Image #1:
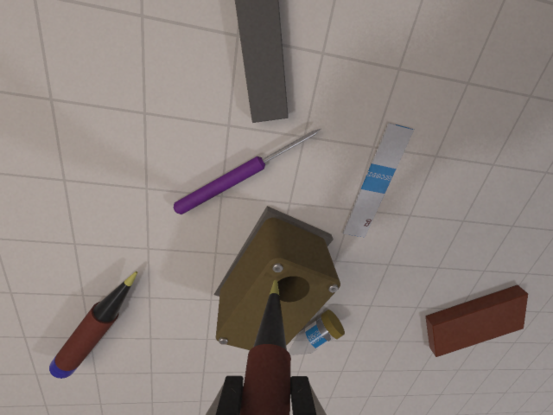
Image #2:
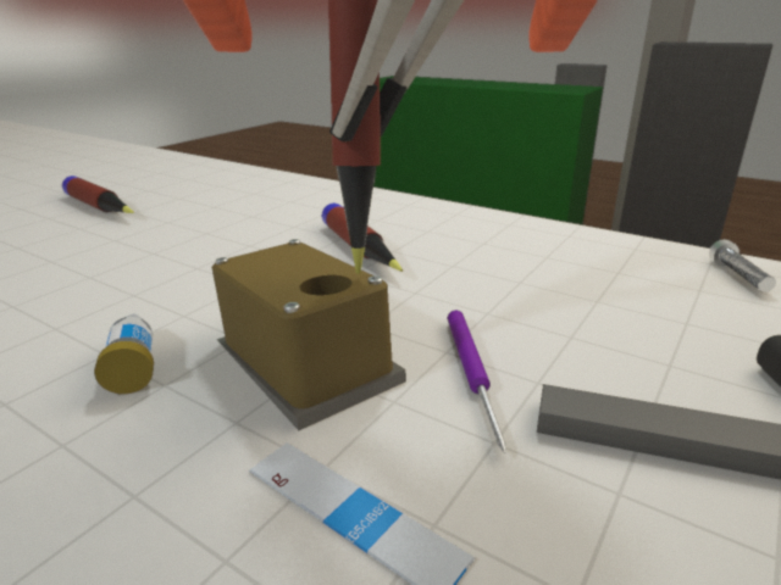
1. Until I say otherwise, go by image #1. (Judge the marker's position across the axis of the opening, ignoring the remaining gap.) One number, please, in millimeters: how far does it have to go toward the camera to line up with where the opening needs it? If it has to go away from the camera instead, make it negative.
-11.6 mm
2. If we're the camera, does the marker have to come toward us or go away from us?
away from us
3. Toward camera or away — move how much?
11.6 mm away from the camera.
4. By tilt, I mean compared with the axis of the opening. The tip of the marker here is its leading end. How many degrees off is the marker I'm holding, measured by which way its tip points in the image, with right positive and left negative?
8.3°
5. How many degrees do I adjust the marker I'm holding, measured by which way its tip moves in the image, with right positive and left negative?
-8.3°
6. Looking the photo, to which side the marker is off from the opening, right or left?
Left
